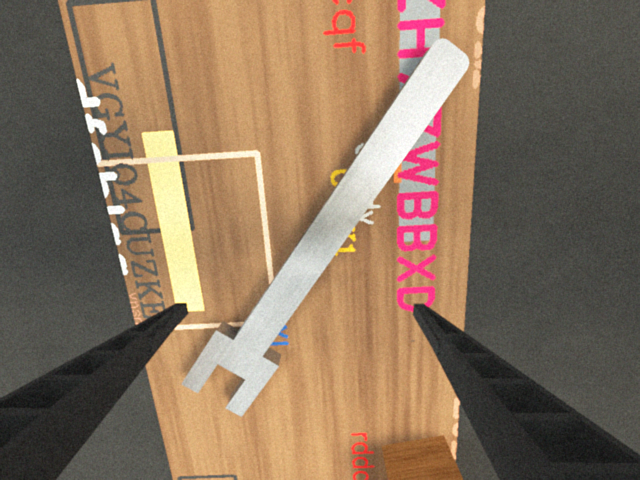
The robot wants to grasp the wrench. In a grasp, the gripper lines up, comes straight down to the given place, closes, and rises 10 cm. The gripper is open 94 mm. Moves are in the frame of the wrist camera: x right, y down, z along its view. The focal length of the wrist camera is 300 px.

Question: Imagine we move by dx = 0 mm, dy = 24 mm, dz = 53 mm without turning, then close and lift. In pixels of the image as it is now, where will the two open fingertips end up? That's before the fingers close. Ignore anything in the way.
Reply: [226, 327] and [385, 328]

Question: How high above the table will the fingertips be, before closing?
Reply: 6 mm

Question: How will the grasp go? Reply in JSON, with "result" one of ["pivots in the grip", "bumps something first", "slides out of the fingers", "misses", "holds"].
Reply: {"result": "bumps something first"}

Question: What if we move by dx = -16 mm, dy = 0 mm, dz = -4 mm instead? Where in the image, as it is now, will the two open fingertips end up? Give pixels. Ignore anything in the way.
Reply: [143, 310] and [376, 311]

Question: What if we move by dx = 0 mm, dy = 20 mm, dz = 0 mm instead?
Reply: [188, 355] and [412, 356]
